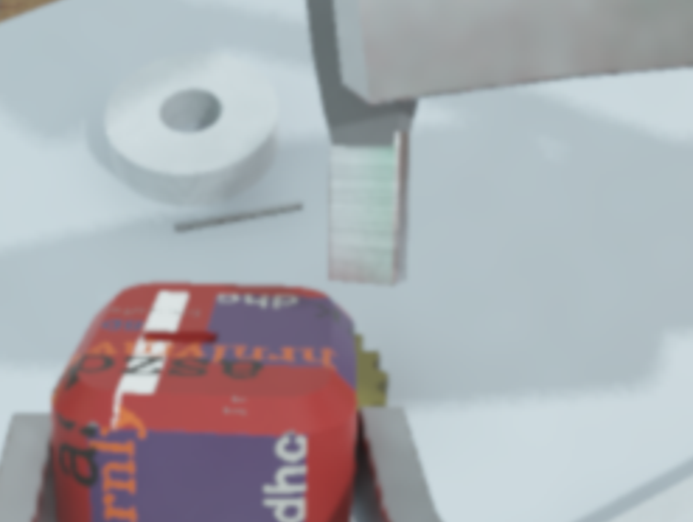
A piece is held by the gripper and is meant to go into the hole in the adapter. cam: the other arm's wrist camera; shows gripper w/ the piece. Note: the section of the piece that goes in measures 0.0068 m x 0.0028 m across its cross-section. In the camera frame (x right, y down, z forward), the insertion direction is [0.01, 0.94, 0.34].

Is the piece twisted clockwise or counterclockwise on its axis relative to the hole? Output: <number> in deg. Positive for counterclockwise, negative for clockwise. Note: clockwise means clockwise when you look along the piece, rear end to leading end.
-26
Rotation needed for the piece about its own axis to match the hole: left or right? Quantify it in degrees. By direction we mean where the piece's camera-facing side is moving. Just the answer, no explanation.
26° right
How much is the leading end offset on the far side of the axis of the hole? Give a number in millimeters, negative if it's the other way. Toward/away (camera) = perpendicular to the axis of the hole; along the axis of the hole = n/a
-0.5
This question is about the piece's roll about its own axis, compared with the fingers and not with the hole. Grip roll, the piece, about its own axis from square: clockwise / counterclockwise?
Clockwise
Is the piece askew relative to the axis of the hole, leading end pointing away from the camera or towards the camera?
Towards
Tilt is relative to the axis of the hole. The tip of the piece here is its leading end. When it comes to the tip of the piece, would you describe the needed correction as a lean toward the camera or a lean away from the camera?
Away
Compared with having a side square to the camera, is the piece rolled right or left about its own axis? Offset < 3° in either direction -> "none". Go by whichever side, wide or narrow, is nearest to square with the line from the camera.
Left
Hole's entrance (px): (179, 336)
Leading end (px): (366, 280)
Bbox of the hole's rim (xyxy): [139, 329, 219, 344]
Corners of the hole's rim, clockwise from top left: (144, 329), (219, 332), (215, 344), (139, 341)
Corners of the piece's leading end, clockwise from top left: (325, 280), (339, 275), (408, 281), (395, 286)
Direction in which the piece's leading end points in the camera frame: [0.01, 0.98, 0.18]
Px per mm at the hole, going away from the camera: 4.0
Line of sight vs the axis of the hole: 68°
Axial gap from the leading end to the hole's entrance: 5.9 mm
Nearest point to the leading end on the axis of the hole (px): (178, 276)
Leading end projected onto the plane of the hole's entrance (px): (364, 341)
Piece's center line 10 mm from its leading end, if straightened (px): (371, 172)
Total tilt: 9°
